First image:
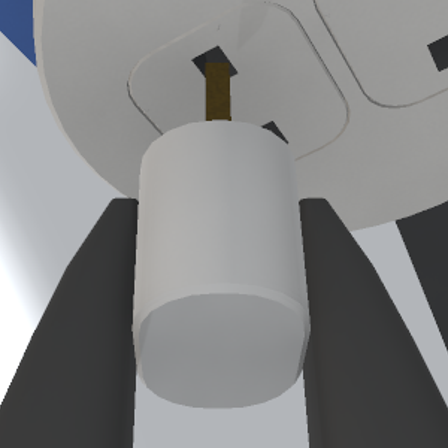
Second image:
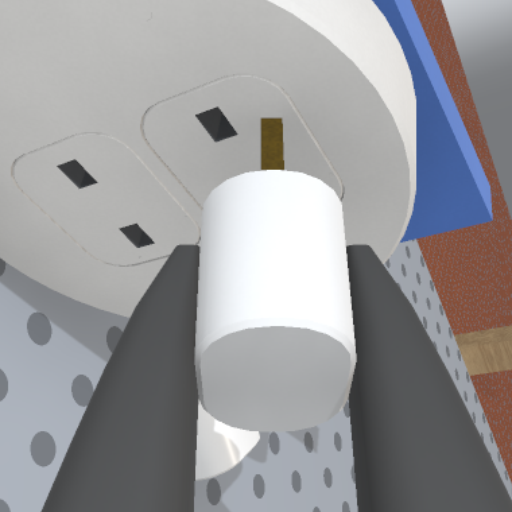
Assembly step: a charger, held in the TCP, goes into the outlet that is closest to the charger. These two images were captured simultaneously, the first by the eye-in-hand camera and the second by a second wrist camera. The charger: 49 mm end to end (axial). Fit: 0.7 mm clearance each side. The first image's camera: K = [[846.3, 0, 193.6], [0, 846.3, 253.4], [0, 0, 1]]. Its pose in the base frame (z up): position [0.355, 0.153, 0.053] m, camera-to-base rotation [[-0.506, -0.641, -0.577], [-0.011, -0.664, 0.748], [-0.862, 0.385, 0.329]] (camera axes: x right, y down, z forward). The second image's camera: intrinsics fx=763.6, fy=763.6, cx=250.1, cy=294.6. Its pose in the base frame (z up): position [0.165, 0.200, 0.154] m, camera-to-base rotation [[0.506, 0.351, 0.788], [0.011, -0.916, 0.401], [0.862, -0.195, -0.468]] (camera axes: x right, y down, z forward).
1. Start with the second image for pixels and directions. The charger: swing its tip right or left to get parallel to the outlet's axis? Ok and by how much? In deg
7° right
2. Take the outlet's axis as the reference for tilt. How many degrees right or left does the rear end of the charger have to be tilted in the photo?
7° left.
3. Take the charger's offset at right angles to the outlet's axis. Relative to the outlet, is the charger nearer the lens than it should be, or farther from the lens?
Nearer
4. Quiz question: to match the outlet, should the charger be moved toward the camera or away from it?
Away from it
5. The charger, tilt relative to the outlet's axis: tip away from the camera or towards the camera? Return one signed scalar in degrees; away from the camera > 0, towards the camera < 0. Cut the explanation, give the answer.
1
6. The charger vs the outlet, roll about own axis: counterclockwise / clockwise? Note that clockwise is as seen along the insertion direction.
Clockwise
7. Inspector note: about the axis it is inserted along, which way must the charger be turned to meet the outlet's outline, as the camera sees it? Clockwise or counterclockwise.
counterclockwise
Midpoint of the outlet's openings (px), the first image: (243, 104)
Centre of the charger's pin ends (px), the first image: (215, 120)
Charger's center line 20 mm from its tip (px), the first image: (217, 205)
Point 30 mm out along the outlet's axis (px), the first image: (273, 231)
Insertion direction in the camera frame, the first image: [-0.13, -0.80, 0.59]
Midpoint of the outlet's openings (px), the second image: (244, 162)
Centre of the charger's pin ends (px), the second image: (270, 170)
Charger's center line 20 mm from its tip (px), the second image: (271, 247)
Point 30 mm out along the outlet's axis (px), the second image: (222, 279)
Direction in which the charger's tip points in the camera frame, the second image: [0.00, -0.81, 0.59]
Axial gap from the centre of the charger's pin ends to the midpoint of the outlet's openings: 2.5 mm
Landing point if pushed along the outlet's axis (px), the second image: (271, 161)
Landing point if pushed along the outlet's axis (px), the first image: (213, 110)
